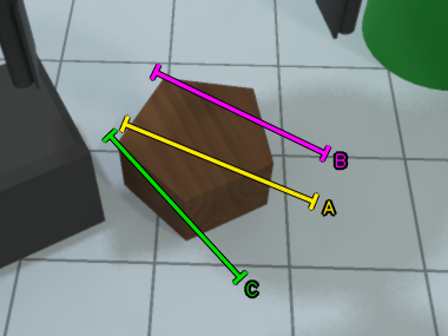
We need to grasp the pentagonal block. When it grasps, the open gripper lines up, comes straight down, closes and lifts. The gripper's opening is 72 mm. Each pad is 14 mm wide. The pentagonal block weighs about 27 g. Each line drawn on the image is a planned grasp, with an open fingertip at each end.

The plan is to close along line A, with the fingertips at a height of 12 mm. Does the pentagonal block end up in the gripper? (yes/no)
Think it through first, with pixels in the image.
Open fingertips: (124, 124) and (313, 201)
Way in: clear.
The fingers overlap it by 13 mm from their tips.
Width at the pads: 48 mm
Once gripped, the pads press on it head-on.
Weight: about 27 g
Center of mass: (198, 154), 3 mm horizontally from the middle of where it's gripped
The pads can hold that.
Answer: yes
